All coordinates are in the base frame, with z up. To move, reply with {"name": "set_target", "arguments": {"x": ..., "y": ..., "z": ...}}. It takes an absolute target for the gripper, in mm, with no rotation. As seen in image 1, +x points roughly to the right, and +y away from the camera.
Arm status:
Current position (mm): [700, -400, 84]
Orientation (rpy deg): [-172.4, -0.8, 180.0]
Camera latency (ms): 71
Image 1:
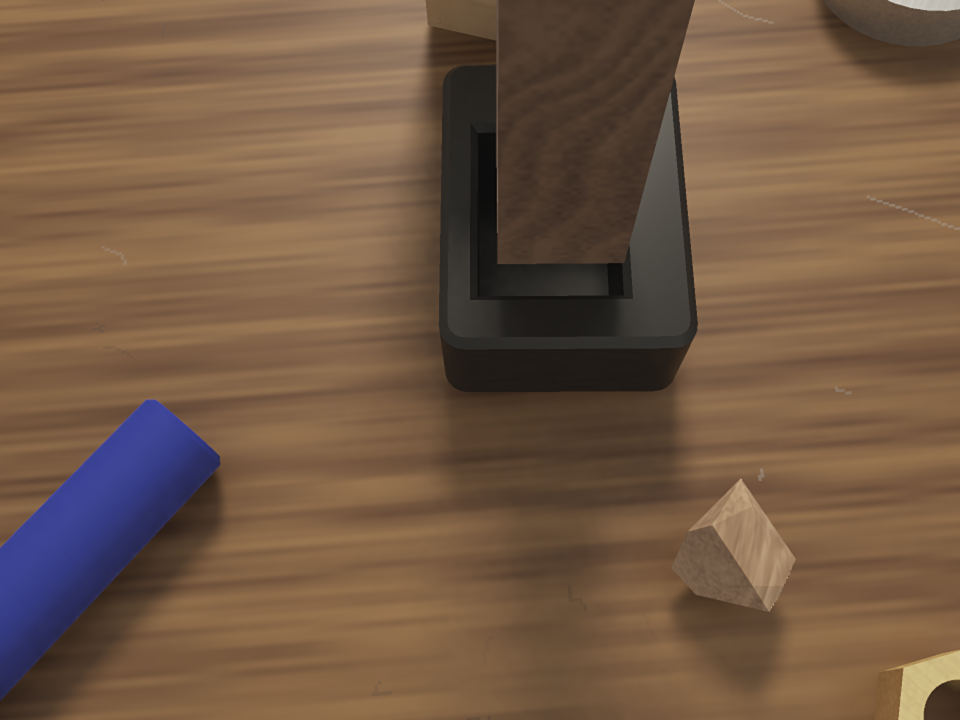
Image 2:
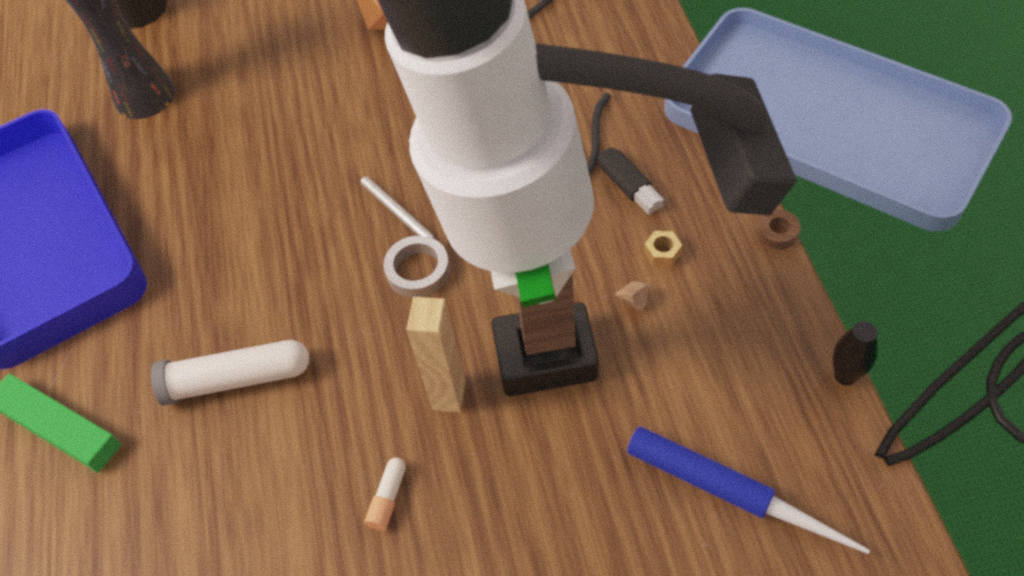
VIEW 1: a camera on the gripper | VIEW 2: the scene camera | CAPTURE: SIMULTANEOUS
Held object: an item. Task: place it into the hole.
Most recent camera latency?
71 ms
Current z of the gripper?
84
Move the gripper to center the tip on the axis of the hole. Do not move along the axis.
{"name": "set_target", "arguments": {"x": 699, "y": -401, "z": 84}}
